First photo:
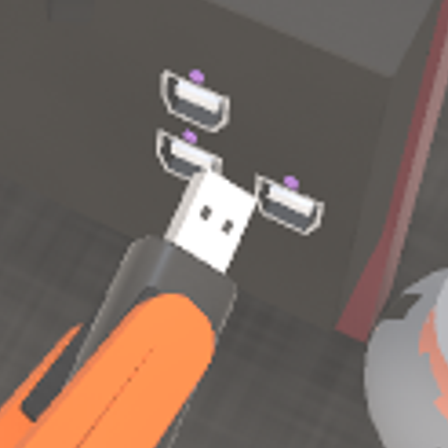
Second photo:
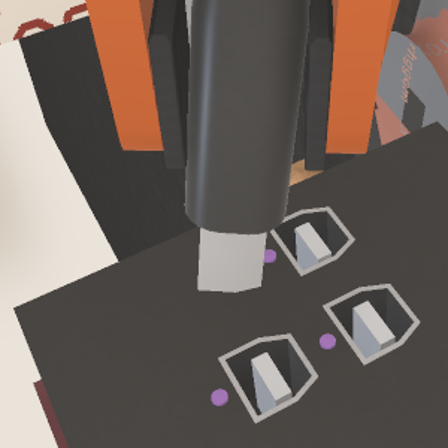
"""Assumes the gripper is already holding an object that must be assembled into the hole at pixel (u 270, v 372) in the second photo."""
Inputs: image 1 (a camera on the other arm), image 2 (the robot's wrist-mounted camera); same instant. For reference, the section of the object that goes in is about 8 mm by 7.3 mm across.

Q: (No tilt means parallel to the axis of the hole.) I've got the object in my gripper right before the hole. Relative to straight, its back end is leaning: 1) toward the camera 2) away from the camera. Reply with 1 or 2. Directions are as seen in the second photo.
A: 2
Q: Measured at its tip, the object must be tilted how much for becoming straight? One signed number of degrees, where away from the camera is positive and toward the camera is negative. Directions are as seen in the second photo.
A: +6°
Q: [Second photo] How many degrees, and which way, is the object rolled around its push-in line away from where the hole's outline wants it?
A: 29° clockwise.
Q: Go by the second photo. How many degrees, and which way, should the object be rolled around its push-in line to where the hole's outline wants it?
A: 29° counterclockwise.
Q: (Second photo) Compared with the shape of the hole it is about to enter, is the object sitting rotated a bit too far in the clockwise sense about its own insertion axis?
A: Yes
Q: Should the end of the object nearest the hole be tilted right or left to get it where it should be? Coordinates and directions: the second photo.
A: right
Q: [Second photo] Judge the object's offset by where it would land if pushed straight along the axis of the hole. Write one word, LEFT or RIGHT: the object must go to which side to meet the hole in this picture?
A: RIGHT
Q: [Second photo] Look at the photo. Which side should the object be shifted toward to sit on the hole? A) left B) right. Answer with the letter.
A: B
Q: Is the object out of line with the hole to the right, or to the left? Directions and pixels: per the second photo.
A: left
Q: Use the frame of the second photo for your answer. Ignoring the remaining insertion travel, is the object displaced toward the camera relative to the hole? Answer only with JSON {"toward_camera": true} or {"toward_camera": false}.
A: {"toward_camera": false}
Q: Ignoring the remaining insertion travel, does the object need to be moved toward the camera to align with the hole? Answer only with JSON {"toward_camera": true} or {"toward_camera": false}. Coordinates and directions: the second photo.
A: {"toward_camera": true}
